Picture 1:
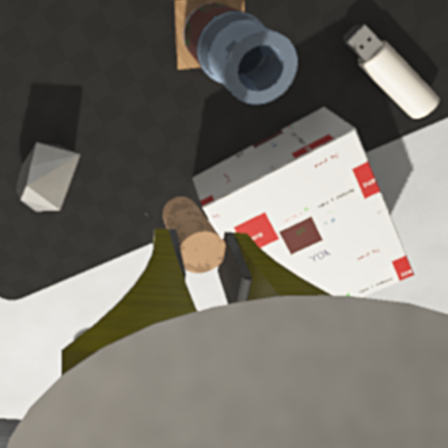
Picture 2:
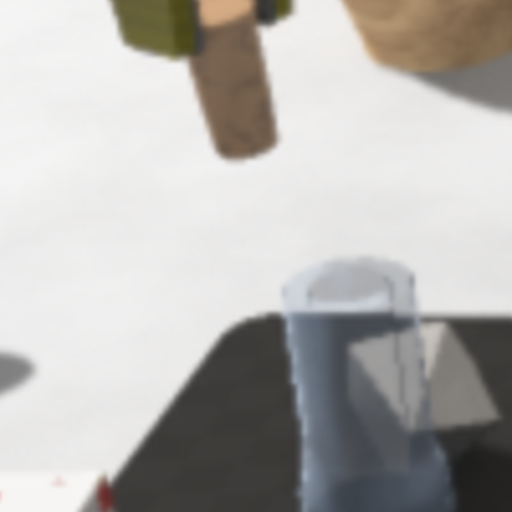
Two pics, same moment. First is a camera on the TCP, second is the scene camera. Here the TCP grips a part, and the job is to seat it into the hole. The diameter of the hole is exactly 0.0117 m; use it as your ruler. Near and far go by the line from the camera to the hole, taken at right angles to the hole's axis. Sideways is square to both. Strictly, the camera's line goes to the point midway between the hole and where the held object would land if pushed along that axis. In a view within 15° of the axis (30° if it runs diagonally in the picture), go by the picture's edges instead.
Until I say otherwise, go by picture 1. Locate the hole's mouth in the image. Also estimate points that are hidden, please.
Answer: [260, 68]

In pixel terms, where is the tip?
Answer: [179, 212]

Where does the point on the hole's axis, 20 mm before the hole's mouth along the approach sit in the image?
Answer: [284, 85]

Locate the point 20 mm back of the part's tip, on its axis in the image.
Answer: [198, 247]

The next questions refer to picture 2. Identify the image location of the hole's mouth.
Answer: [347, 284]

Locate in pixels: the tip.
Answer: [247, 144]

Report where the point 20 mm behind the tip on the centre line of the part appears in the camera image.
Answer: [217, 25]

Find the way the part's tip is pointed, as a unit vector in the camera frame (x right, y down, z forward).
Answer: [0.12, 0.82, 0.56]

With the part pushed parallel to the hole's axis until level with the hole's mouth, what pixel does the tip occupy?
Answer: [253, 184]

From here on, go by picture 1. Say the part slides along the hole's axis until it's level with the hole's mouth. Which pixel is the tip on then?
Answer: [177, 202]

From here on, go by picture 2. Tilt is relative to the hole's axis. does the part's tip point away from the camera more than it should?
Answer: yes

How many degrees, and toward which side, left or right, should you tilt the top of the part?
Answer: 5 degrees, right

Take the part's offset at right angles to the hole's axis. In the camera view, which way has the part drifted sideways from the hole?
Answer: To the left

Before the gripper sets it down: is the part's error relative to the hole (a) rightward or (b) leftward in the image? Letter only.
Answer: b

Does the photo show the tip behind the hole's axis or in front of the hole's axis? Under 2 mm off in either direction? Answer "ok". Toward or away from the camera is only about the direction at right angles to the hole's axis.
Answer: behind

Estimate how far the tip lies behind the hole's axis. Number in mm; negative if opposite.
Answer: 41.5
